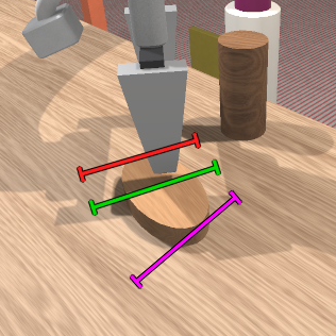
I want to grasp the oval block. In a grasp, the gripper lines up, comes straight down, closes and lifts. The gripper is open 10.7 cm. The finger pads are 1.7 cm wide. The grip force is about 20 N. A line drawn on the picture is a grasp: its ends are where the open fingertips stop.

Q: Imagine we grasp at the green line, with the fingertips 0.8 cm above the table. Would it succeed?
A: Yes.
